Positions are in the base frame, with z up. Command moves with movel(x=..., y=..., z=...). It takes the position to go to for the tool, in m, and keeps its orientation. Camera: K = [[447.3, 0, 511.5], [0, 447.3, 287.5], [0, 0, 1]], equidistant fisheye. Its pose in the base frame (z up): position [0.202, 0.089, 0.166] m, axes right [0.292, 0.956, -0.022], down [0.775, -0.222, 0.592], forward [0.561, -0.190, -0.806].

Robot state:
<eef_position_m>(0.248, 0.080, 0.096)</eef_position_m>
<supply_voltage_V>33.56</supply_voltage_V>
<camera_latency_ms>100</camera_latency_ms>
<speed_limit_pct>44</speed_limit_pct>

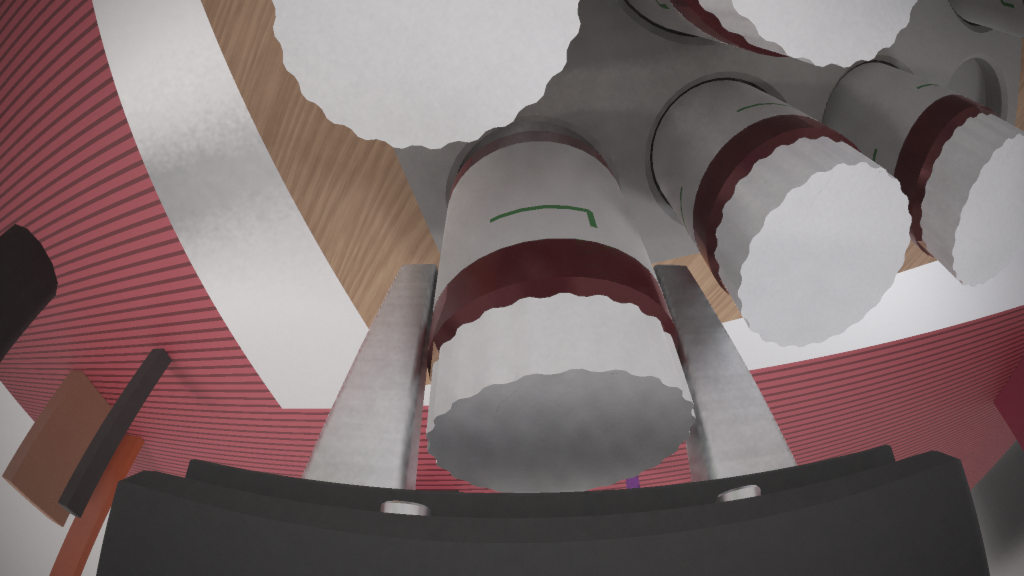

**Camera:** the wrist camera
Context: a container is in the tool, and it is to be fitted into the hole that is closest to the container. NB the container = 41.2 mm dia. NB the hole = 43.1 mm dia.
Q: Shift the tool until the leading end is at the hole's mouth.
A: movel(x=0.251, y=0.079, z=0.087)
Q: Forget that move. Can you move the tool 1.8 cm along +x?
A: movel(x=0.266, y=0.080, z=0.096)
